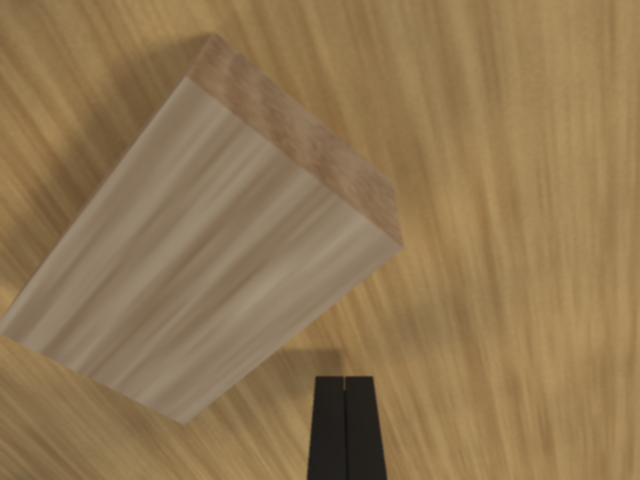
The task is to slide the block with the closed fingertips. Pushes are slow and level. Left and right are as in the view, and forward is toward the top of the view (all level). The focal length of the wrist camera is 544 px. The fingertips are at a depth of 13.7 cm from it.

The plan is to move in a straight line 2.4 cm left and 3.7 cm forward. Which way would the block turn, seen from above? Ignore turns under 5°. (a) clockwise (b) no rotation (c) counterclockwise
b

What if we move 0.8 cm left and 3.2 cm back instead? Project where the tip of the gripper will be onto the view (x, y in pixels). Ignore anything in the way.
[312, 467]

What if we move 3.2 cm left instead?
[217, 394]
